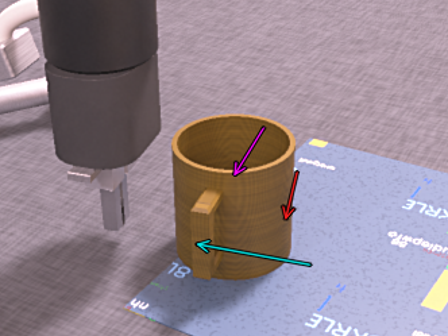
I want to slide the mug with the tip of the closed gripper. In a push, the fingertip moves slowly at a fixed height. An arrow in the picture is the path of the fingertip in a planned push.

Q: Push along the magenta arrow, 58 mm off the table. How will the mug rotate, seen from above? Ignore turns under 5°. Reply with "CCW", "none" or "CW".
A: none
